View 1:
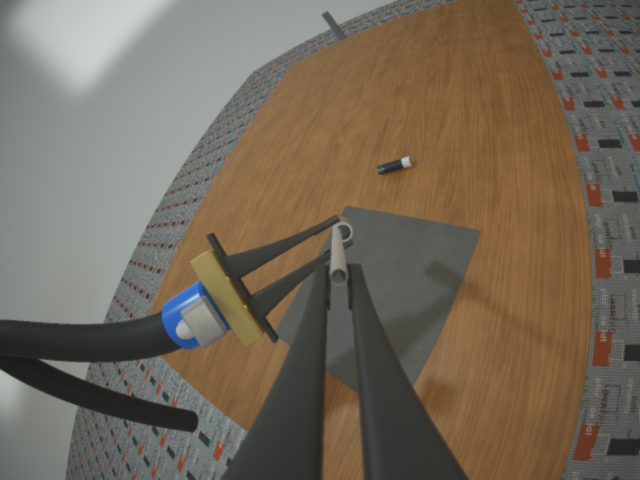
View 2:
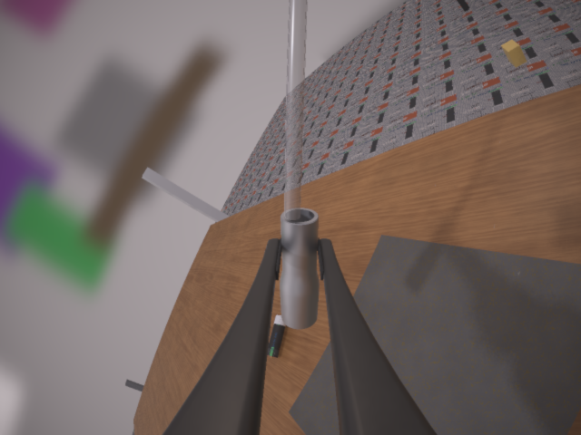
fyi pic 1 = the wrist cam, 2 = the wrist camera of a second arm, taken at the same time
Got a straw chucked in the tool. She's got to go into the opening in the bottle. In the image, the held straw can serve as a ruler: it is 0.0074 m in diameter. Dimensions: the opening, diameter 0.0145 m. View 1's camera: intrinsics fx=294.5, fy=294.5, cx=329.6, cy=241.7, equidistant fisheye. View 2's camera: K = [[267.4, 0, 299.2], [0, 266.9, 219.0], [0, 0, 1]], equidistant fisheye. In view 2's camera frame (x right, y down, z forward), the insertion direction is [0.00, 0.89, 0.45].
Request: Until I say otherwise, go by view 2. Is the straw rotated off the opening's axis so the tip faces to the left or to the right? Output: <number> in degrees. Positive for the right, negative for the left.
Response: -1.5
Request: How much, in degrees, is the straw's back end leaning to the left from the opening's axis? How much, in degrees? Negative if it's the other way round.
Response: -1.5
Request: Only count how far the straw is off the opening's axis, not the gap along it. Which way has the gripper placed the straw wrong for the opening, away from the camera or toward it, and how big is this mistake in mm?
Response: Toward the camera, 4.6 mm.
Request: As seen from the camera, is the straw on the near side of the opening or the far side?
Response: near
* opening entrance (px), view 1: [342, 232]
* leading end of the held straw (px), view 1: [336, 231]
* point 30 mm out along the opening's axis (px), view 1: [343, 235]
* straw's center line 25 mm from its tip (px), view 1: [336, 235]
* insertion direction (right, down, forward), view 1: [0.02, -0.13, 0.99]
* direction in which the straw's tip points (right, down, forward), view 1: [0.02, -0.16, 0.99]
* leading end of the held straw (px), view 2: [292, 216]
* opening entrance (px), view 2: [299, 215]
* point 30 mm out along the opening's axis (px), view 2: [299, 155]
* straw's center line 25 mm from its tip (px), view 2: [293, 165]
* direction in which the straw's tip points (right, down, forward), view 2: [-0.03, 0.89, 0.46]
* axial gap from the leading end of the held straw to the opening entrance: 1.6 mm
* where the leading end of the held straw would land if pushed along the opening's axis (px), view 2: [292, 219]
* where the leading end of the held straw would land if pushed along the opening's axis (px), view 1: [336, 231]
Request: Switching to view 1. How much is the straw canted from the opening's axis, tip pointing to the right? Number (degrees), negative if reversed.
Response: -0.3
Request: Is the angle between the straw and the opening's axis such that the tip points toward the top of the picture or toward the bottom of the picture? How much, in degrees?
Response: 1.6 degrees up
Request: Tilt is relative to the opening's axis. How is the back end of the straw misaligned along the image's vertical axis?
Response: Tilted down
